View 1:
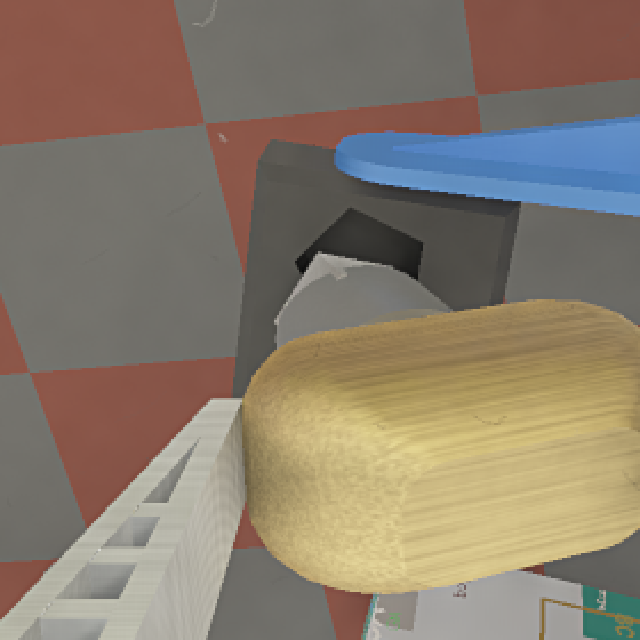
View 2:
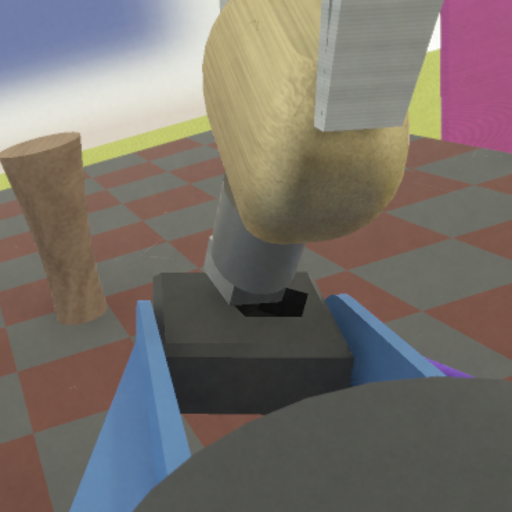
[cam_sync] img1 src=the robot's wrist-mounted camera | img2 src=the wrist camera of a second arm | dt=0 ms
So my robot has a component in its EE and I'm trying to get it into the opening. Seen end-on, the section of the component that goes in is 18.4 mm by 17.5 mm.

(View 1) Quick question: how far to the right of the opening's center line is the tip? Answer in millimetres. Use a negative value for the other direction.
-2

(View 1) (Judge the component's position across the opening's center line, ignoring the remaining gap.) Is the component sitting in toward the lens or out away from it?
out

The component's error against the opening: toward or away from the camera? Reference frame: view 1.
Away

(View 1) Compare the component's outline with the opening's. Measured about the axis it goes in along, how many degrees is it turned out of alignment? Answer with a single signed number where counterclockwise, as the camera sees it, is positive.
+9 degrees

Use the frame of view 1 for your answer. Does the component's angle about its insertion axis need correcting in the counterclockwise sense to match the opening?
No.

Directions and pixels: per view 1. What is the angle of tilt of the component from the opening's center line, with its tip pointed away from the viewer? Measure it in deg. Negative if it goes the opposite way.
6

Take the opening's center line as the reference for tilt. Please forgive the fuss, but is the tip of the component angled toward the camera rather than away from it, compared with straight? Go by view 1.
No

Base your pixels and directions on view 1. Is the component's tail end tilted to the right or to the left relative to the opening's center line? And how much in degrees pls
right, 23°

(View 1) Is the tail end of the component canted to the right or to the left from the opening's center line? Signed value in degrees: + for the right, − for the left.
23
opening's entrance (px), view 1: [362, 272]
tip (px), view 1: [338, 309]
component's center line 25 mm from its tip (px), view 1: [402, 374]
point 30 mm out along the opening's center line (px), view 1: [344, 352]
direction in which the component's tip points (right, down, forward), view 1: [-0.40, -0.30, 0.87]
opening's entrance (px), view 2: [267, 299]
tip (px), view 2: [246, 278]
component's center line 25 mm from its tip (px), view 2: [270, 192]
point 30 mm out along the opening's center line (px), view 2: [281, 166]
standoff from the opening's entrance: 4 mm
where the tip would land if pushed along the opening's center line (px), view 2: [244, 295]
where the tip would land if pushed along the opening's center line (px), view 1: [341, 299]

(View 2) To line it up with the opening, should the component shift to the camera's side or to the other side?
the camera's side

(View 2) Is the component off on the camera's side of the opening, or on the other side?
the other side

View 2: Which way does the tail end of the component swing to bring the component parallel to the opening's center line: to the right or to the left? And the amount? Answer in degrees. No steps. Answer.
left, 8°

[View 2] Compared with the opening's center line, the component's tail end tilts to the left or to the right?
right
